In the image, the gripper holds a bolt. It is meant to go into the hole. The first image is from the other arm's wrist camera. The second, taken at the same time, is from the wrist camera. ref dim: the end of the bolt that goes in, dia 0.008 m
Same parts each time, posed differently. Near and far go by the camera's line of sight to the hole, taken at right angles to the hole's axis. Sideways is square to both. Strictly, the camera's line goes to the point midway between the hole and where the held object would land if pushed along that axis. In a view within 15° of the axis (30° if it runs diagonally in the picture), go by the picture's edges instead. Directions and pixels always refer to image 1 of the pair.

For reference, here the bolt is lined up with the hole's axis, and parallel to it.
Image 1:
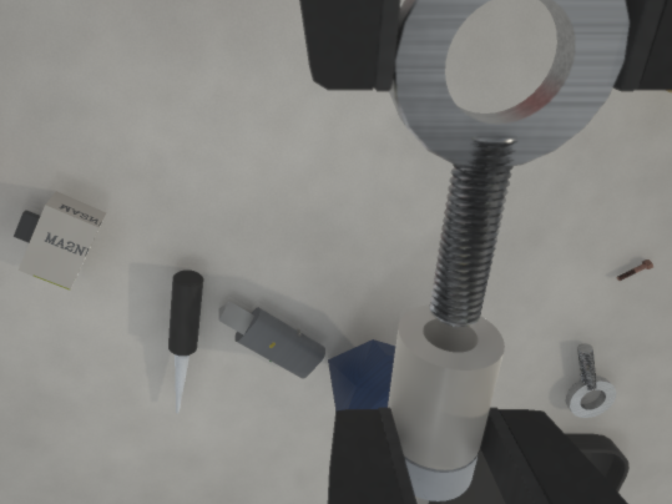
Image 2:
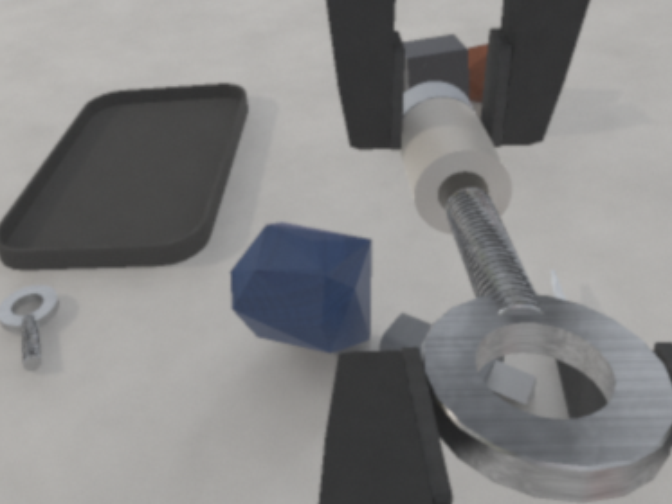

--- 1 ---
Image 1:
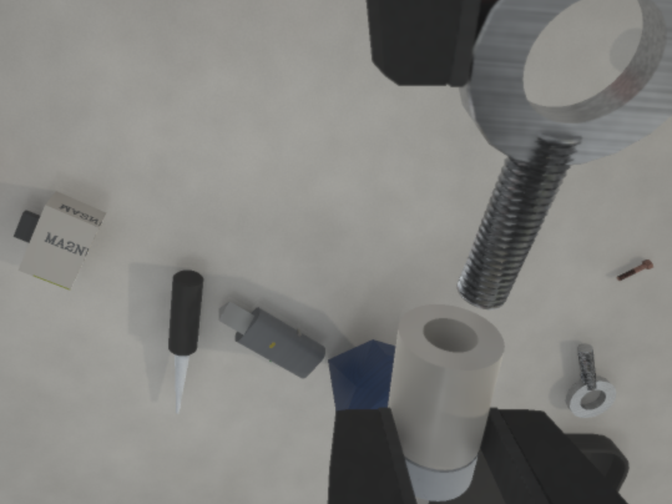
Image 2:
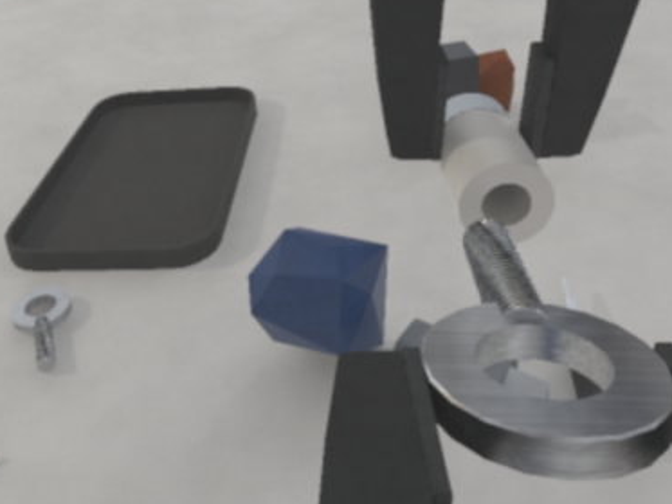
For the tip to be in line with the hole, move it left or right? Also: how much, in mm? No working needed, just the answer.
3 mm left
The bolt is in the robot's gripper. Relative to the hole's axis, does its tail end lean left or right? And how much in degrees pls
8° right
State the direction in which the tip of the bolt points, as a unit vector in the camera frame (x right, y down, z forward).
[-0.08, 0.79, 0.60]
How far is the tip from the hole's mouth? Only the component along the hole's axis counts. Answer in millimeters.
6 mm
